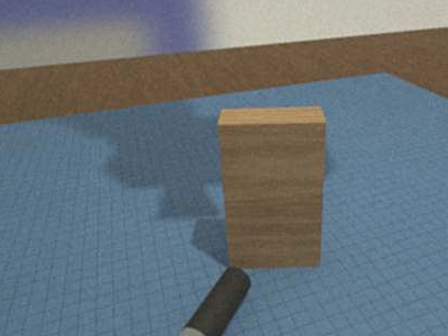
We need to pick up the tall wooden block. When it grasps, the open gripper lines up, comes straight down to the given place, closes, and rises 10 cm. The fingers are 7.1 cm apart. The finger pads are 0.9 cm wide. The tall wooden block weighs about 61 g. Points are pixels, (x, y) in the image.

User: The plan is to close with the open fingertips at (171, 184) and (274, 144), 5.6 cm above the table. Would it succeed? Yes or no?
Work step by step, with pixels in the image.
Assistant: Way in: clear.
The fingers overlap it by 3.5 cm from their tips.
They meet a corner or a slope.
That's too steep for friction to hold.
Answer: No
